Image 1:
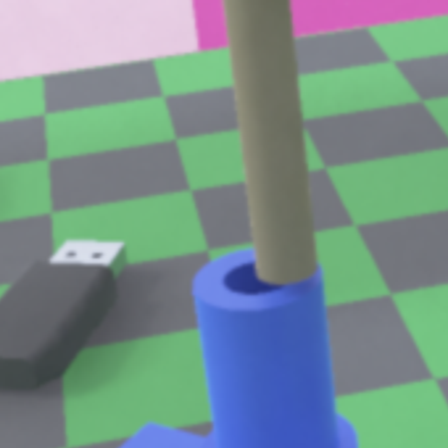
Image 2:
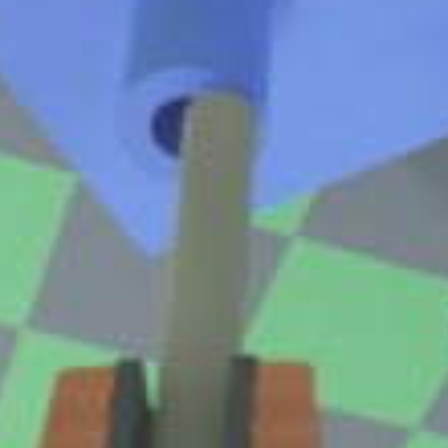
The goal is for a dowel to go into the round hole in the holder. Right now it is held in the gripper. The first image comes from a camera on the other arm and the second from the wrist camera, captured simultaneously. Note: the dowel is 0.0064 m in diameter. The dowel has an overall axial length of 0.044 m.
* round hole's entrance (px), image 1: (257, 277)
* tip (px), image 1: (287, 269)
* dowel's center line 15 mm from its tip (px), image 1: (272, 135)
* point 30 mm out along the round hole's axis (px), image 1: (223, 0)
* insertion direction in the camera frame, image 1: [0.08, 0.90, 0.43]
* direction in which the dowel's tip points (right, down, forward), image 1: [0.08, 0.90, 0.43]
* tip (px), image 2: (221, 120)
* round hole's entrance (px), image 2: (191, 129)
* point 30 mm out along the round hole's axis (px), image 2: (168, 370)
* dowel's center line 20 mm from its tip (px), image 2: (208, 275)
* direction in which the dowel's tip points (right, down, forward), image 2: [-0.02, -0.71, 0.70]
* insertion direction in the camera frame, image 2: [-0.02, -0.71, 0.70]
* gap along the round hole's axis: 1 mm
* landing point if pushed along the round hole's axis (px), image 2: (222, 110)
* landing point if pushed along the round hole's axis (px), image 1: (288, 280)

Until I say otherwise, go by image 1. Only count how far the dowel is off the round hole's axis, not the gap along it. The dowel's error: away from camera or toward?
Toward the camera.

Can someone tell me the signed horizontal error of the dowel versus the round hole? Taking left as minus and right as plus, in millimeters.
+3 mm

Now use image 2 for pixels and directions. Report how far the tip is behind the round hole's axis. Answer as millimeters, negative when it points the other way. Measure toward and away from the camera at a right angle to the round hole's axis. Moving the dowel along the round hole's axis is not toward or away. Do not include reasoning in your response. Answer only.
-2

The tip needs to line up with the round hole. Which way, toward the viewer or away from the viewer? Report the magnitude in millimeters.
away, 2 mm

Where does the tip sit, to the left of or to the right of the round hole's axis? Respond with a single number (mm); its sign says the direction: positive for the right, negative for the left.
3

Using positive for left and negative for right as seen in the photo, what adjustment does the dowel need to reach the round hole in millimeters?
+3 mm
